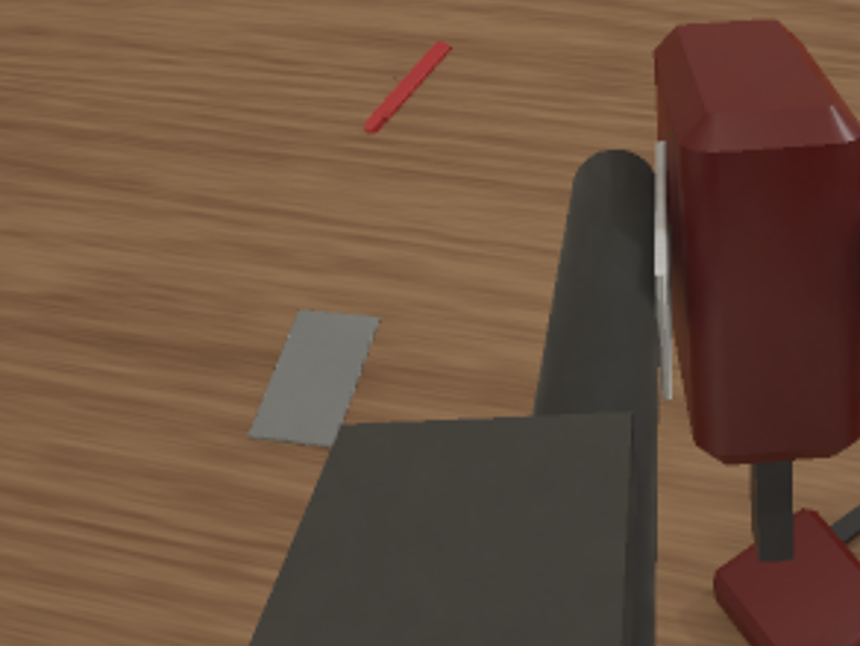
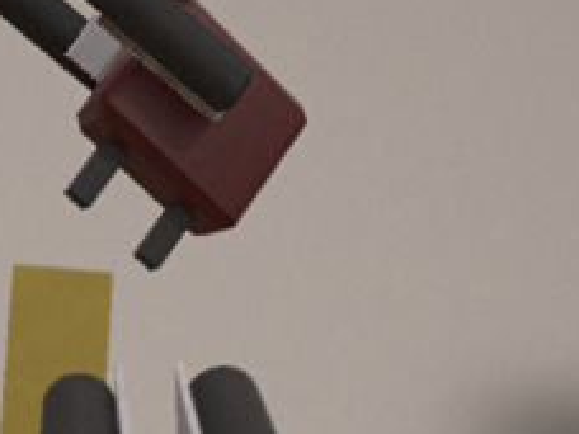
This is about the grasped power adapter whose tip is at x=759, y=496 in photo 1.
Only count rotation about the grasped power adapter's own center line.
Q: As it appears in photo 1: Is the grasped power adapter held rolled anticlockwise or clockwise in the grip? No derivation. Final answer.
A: anticlockwise
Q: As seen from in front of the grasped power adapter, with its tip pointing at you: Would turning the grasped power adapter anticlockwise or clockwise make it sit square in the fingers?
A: anticlockwise
